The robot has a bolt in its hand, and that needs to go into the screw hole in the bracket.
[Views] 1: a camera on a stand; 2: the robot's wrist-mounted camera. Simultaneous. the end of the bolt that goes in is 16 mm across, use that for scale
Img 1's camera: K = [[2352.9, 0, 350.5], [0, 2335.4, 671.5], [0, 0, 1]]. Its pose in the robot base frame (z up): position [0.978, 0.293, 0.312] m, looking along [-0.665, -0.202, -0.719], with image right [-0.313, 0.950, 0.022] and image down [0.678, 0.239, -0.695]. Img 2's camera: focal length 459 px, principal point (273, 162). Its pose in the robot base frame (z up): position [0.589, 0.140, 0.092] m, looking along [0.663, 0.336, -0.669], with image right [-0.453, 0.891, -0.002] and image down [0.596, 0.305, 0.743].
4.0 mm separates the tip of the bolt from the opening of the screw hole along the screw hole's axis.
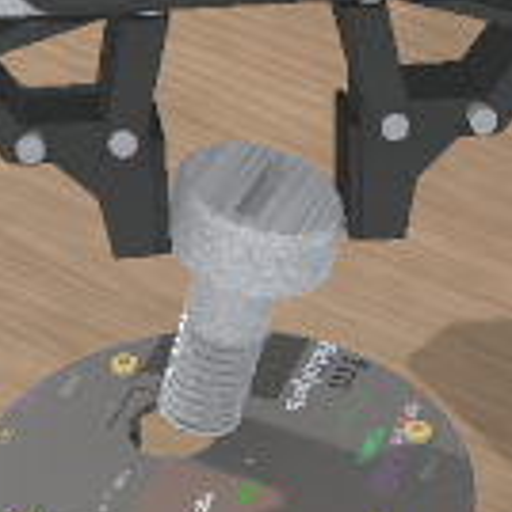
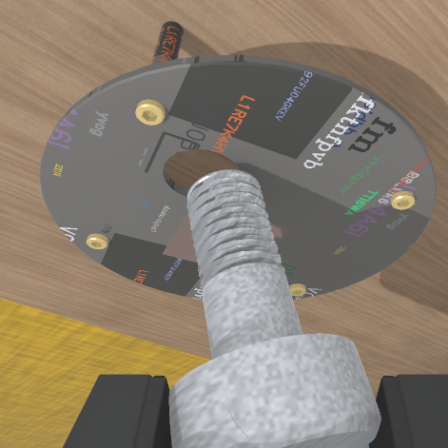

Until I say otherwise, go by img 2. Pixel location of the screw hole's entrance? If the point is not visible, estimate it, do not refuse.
(202, 176)
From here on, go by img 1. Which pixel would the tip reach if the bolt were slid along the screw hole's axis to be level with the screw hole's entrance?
(198, 428)
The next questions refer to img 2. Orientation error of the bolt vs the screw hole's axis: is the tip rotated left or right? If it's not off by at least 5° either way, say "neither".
Left
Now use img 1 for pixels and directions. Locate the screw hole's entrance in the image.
(172, 428)
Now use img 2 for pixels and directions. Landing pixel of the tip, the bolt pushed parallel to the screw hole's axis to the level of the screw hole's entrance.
(224, 178)
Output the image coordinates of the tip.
(223, 192)
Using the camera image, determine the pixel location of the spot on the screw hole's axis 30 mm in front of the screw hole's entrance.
(184, 307)
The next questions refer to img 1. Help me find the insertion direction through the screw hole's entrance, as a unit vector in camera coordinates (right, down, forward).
[-0.02, 0.70, 0.72]
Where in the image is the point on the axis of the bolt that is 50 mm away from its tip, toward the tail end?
(262, 190)
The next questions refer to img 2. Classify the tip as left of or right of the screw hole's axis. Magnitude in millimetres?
Right, 4.8 mm
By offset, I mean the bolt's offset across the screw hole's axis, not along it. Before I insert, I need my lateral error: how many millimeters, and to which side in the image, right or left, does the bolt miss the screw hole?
4.8 mm, right
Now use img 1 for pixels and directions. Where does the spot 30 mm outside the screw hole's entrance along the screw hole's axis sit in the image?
(167, 299)
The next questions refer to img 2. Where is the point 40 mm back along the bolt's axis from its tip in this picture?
(267, 387)
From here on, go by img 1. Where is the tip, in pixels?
(198, 412)
